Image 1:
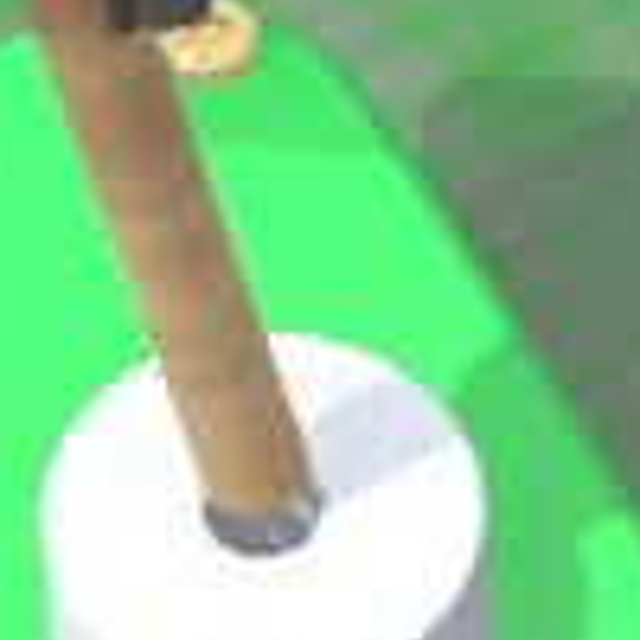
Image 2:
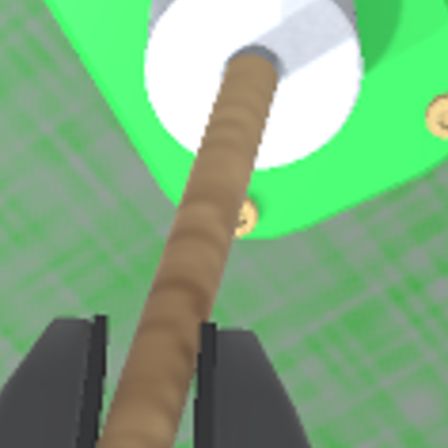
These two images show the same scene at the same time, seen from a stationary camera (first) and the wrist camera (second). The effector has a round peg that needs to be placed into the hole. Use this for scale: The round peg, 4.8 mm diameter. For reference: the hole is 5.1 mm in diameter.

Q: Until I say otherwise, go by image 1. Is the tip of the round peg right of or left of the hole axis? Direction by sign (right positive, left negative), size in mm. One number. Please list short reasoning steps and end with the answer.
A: Leading end at (255, 469), hole at (263, 506)
Gap along the axis ≈ 2.1 mm
Pushed straight in, it lands at (257, 497)
Its miss has a component of 4.8 px left
Scale that way ≈ 23.02 px/mm
Offset = 4.8 / 23.02 = 0.2 mm
=> -0.2

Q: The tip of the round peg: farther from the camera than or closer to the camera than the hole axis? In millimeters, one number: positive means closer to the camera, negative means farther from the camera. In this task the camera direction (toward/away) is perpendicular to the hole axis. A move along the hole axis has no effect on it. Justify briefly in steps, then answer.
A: Image 1: leading end at (255, 469), hole at (263, 506)
Image 2: leading end at (250, 79), hole at (253, 74)
Let g be the gap along the axis, d the offset away from image 1's camera, and s the offset to the right in image 1
s ≈ -0.2 mm
In image 1 it looks 1.6 mm out along the axis: 0.59 g + 0.81 d = 1.6
In image 2 it looks 0.4 mm out along the axis: 0.42 g - 0.91 d - 0.05 s = 0.4
Solving: g = 2.0 mm, d = 0.5 mm
=> -0.5

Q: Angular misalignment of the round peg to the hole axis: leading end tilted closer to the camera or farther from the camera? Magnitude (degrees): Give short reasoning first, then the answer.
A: Leading end at (255, 469)
30 mm back along its center line: (114, 85)
If it were straight, that would be at (225, 47)
The difference has a component of 24.1 px closer to the camera
At about 18.97 px/mm, that's 24.1 / 18.97 = 1.3 mm
Its back end leans asin(1.3 / 30) = 2° that way, so its leading end points farther from the camera
=> 2° farther

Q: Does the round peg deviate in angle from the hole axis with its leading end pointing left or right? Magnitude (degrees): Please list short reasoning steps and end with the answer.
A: Leading end at (255, 469)
30 mm back along its center line: (114, 85)
If it were straight, that would be at (225, 47)
The difference has a component of 112.8 px left
At about 23.93 px/mm, that's 112.8 / 23.93 = 4.7 mm
Its back end leans asin(4.7 / 30) = 9° that way, so its leading end points right
=> 9° right
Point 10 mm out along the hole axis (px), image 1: (253, 369)
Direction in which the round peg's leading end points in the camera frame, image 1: [0.20, 0.54, 0.82]
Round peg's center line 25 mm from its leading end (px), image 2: (203, 231)
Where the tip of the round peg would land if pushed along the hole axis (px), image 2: (250, 69)
